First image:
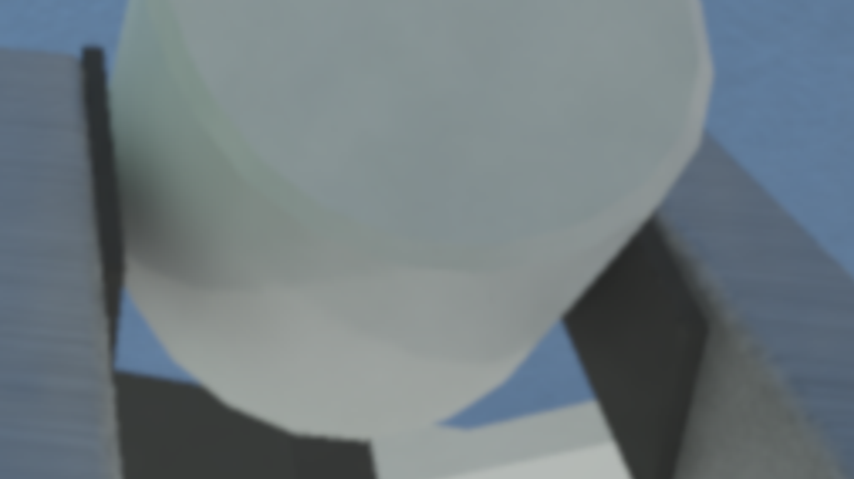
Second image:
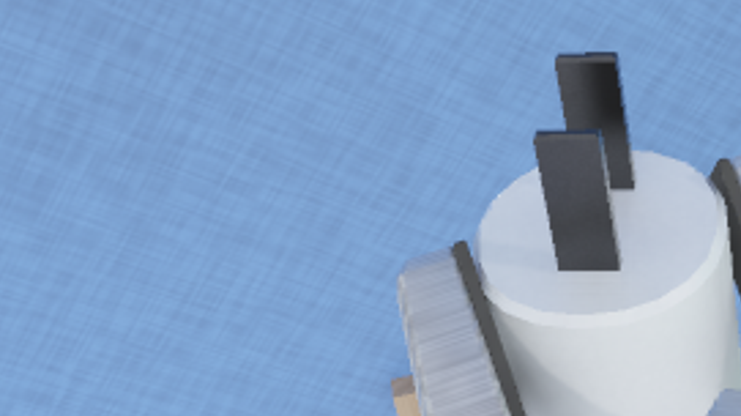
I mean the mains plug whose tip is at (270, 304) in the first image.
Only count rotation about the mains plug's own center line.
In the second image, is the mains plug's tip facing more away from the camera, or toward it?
Toward
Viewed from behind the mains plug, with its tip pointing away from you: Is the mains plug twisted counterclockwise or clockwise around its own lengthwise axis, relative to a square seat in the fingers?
Counterclockwise
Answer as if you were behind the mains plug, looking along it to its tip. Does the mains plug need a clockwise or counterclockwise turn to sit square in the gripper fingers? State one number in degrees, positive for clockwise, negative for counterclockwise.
27
